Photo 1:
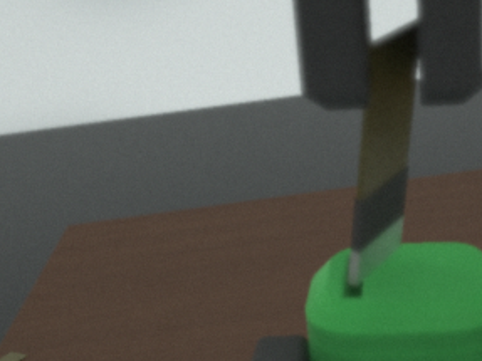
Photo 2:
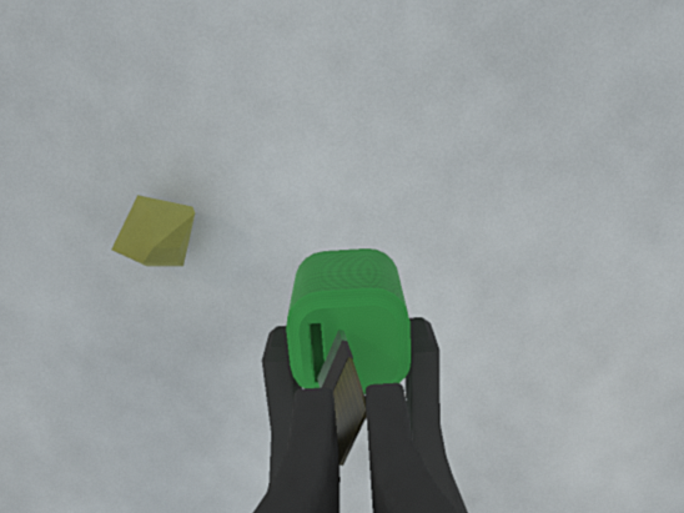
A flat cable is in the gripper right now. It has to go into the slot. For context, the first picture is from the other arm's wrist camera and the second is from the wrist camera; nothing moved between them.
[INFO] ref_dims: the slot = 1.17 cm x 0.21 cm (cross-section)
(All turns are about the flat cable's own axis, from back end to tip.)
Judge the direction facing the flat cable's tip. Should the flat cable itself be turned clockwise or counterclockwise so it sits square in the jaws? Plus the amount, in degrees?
clockwise, 26°
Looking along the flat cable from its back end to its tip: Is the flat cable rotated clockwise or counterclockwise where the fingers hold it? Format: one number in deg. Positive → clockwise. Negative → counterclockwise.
26
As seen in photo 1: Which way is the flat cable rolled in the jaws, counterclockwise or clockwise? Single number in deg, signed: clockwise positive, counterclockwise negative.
26
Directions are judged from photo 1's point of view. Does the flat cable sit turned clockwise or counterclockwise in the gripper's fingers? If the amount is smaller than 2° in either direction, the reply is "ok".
clockwise
